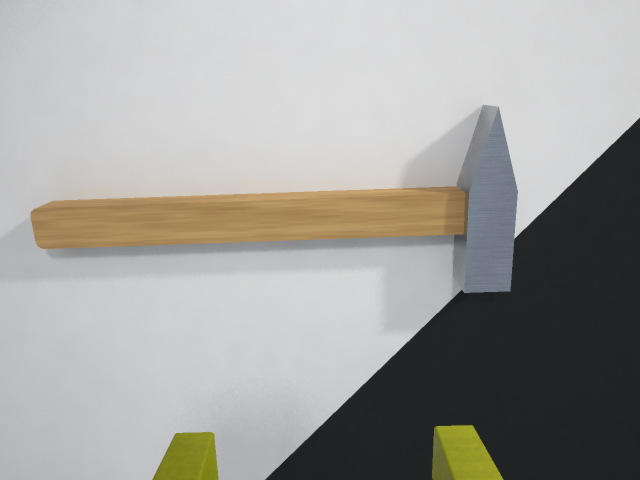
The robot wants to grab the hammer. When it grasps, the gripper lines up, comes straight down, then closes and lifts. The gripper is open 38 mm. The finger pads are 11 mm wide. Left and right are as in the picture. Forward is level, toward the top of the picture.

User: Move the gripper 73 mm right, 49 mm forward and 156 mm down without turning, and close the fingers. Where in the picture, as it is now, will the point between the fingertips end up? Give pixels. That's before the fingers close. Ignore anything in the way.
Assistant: (486, 117)

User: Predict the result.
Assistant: It's held firmly, and lifts cleanly.

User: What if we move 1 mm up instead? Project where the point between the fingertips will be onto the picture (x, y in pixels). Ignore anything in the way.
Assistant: (324, 461)

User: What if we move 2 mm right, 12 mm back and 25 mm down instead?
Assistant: (330, 424)

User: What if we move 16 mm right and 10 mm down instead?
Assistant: (405, 421)
